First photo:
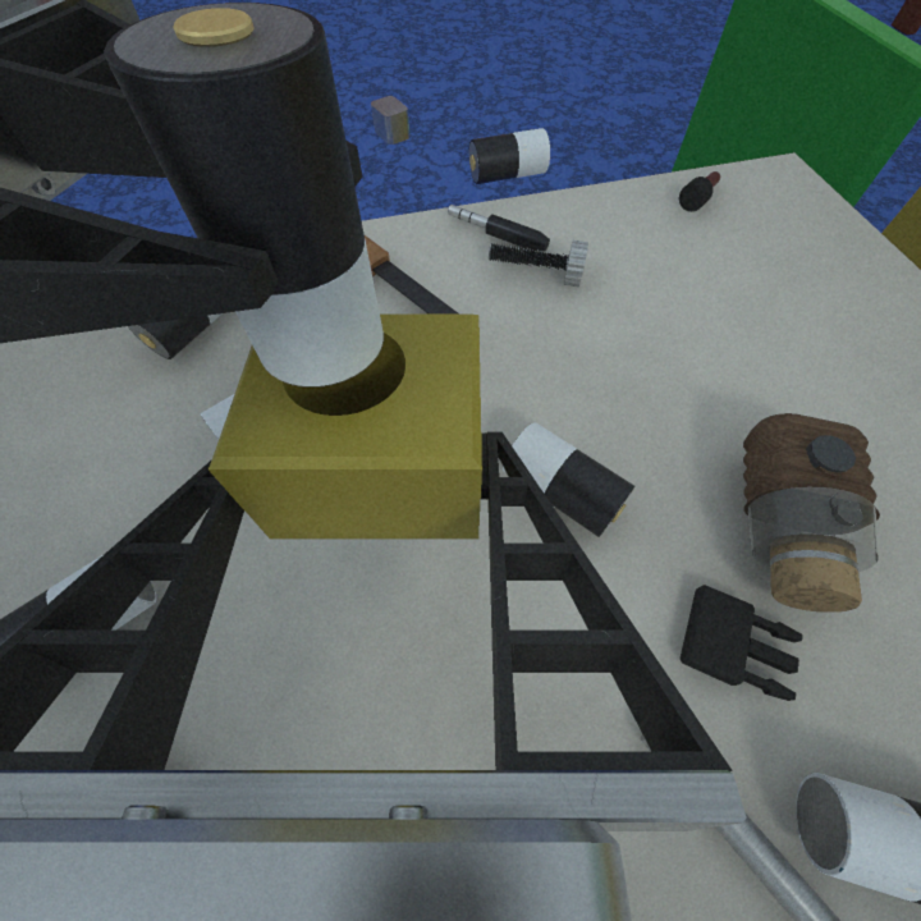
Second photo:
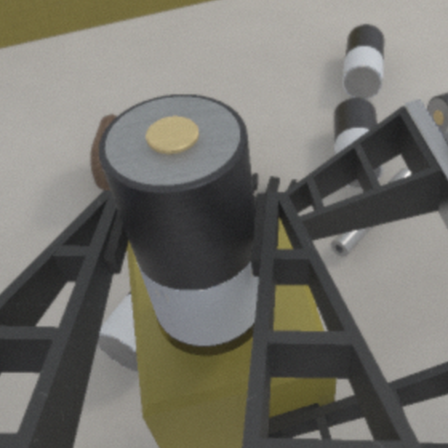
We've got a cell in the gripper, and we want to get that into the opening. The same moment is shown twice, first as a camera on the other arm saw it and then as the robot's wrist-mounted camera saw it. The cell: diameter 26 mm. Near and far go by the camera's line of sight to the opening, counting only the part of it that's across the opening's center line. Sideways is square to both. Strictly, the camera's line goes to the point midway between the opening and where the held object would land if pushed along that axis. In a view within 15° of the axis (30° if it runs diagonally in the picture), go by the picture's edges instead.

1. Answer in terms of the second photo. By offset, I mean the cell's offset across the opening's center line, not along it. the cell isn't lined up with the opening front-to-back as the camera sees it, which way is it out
forward, toward the camera
